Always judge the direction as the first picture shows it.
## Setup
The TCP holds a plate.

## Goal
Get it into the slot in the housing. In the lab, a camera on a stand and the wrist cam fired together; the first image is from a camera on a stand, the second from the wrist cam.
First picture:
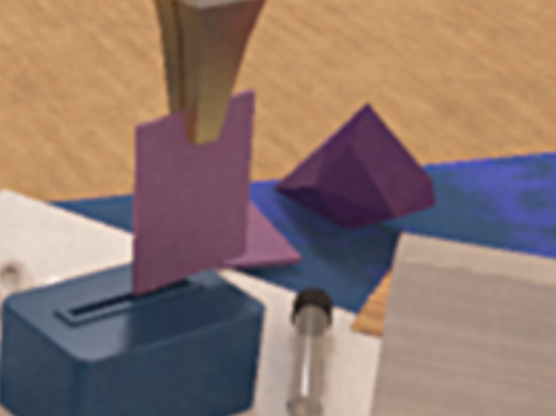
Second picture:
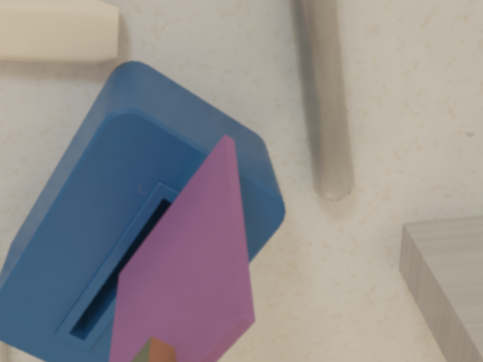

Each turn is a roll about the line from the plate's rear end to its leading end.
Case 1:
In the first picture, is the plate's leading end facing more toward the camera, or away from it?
Away
